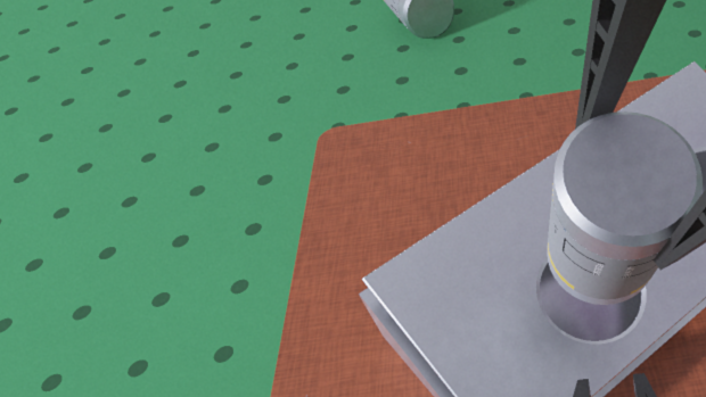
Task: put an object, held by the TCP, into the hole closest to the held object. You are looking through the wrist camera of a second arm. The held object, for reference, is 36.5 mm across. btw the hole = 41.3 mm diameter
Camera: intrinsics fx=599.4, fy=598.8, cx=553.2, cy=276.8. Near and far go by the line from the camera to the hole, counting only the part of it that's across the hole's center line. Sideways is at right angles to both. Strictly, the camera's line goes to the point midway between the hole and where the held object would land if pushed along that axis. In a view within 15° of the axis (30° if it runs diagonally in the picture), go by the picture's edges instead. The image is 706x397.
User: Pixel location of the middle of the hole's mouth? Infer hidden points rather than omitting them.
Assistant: [591, 289]
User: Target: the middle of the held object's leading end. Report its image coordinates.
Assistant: [601, 253]
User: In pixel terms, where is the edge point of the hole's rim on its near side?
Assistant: [567, 332]
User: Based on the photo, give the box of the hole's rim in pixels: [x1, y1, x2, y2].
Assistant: [540, 242, 642, 340]
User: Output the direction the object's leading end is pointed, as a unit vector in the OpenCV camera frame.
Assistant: [-0.04, 0.30, 0.95]
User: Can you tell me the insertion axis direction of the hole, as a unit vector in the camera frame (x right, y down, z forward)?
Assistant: [-0.15, 0.37, 0.92]
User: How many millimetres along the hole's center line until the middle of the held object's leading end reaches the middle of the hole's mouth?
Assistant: 37.2 mm
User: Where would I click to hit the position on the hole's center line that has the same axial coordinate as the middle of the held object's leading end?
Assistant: [615, 250]
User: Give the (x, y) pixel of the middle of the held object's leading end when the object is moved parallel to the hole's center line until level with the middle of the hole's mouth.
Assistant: [579, 292]
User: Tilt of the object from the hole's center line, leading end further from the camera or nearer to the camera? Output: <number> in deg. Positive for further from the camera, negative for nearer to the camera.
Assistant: 7
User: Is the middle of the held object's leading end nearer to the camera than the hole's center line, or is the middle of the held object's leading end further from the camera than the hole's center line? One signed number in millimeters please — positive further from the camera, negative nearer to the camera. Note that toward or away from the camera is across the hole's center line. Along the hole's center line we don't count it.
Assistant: -3.5
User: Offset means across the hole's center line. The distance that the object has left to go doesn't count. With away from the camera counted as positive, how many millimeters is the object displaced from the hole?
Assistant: -3.5 mm
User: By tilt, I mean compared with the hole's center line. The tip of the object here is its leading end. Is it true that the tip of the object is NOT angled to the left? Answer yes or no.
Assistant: yes
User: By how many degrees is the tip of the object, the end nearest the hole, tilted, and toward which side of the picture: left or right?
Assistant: 3° to the right
